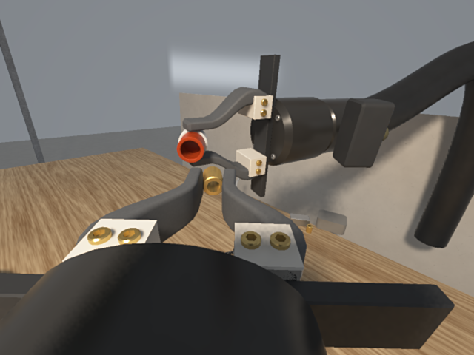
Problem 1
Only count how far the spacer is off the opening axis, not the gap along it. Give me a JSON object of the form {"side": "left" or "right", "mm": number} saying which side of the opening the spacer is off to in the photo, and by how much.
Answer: {"side": "right", "mm": 16.8}
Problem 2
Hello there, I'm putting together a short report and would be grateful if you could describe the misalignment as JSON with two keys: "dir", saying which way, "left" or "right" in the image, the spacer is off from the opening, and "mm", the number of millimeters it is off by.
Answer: {"dir": "right", "mm": 16.8}
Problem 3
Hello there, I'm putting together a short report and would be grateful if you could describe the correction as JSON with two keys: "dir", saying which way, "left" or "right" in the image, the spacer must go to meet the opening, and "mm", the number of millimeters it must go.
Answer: {"dir": "left", "mm": 16.8}
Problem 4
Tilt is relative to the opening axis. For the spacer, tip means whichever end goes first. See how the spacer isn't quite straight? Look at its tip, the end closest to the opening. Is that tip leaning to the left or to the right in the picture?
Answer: Left
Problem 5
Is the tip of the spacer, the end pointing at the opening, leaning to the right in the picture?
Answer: No
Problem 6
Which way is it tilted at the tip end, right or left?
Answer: left
